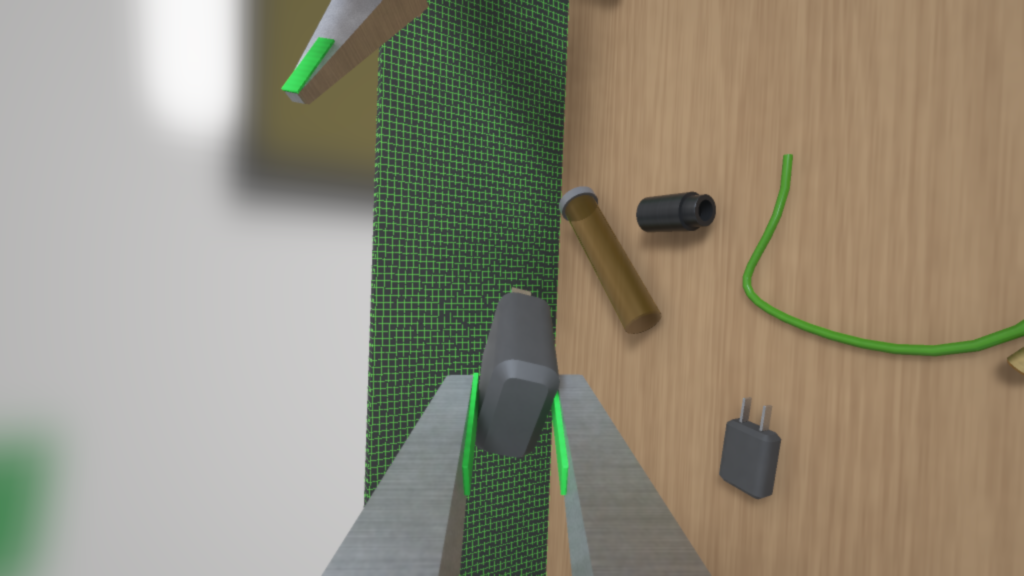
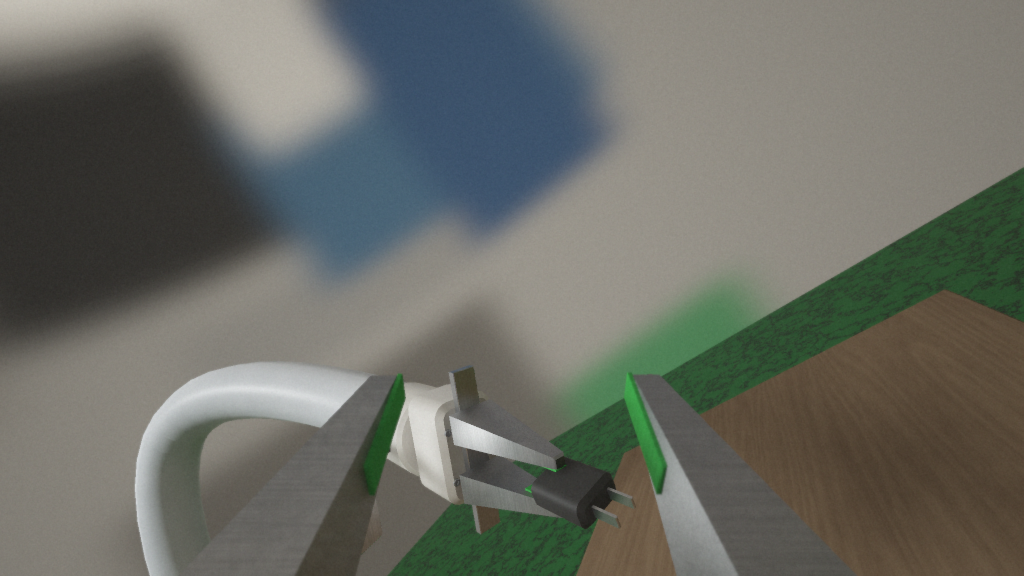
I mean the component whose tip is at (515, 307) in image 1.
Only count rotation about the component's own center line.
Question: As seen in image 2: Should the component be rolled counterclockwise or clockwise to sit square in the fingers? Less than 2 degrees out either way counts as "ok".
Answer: Clockwise
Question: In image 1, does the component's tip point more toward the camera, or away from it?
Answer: Away
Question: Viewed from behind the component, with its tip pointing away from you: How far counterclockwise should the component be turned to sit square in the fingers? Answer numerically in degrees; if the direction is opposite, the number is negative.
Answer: +16
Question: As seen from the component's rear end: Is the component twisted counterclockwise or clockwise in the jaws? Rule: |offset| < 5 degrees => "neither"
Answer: Clockwise
